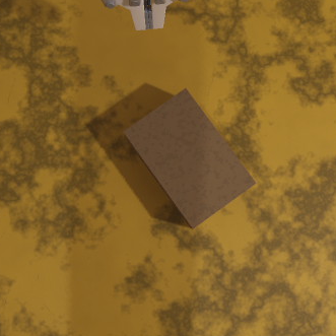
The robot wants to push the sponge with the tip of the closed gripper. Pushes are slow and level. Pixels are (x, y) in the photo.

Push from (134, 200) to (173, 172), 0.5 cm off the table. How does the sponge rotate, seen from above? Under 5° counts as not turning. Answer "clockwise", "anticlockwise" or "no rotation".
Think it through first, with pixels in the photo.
In the photo, it goes mostly right.
The center of mass is at (188, 160).
The push's line passes through the center of mass.
Pushing right, through the center of mass, slides it with almost no turn.
Answer: no rotation
